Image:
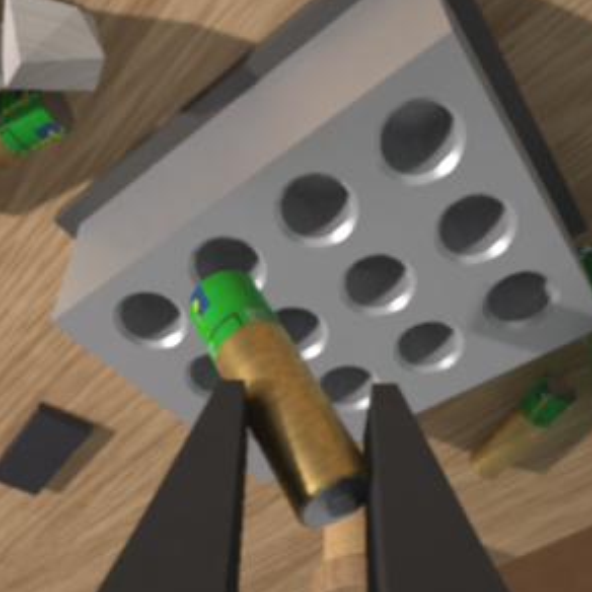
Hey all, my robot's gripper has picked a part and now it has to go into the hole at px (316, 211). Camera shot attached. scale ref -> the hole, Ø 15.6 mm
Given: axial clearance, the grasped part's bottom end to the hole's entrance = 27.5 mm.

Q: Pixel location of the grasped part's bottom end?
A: (222, 299)
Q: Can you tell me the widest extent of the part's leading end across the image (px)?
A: 73 px
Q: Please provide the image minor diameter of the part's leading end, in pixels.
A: 52 px
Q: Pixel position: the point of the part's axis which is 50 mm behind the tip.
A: (339, 502)
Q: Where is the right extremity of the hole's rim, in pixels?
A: (351, 211)
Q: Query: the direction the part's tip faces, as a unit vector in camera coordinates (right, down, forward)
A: [-0.42, -0.74, 0.52]
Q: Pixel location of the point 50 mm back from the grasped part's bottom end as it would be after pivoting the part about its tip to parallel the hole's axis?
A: (205, 514)
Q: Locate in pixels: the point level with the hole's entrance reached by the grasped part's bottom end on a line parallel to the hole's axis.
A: (228, 218)
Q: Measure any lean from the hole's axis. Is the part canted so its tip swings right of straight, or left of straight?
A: Left
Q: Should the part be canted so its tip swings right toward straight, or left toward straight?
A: Right
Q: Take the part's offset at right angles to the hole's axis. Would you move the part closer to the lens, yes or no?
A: Yes
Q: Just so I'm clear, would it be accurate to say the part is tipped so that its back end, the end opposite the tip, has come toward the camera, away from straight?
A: No
